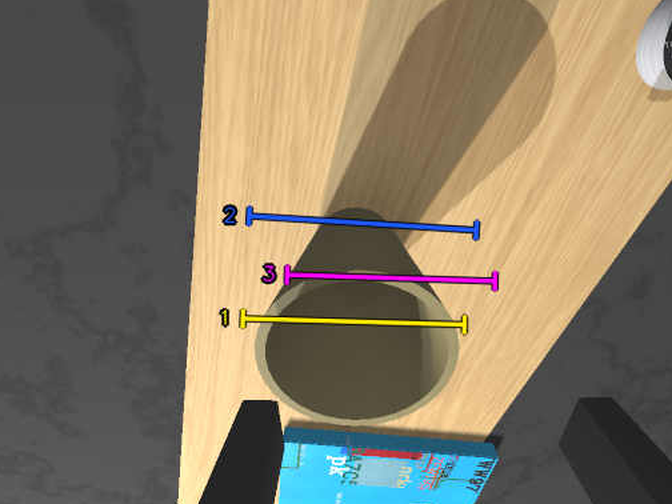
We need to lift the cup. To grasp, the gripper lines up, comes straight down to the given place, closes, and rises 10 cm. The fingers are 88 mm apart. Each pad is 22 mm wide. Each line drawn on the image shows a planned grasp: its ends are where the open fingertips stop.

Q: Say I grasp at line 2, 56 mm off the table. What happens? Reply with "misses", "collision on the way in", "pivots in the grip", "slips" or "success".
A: slips
